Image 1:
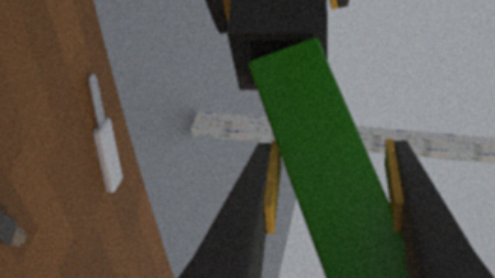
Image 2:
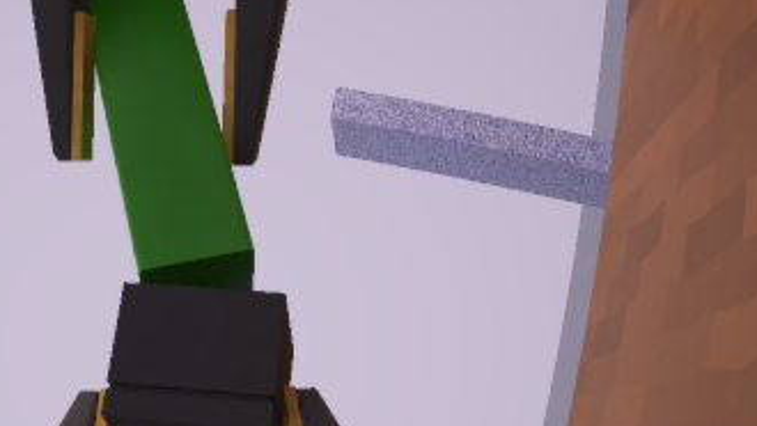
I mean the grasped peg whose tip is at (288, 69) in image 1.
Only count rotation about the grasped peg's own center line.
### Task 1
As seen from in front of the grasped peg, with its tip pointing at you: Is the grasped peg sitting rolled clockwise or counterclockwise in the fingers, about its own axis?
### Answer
Clockwise
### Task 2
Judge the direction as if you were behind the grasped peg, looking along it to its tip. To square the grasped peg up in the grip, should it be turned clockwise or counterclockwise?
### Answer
Clockwise
